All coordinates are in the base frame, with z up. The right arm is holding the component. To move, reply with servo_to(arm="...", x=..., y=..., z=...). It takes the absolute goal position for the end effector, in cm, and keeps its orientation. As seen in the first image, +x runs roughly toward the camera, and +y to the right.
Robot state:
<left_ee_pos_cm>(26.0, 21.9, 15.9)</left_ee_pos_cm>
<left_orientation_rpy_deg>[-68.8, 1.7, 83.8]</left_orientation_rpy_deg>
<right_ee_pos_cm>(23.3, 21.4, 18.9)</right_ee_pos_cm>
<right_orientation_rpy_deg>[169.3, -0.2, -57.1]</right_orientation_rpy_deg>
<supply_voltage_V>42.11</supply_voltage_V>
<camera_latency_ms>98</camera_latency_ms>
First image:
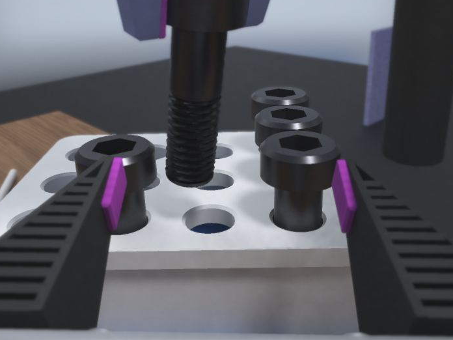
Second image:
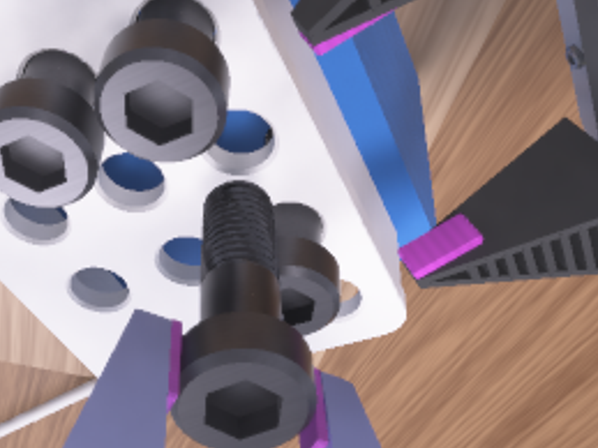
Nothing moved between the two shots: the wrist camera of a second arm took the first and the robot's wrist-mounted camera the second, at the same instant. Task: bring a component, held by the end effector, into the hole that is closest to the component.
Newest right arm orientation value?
[169.3, -0.2, -57.1]

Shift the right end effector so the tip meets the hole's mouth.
servo_to(arm="right", x=23.6, y=22.0, z=17.4)
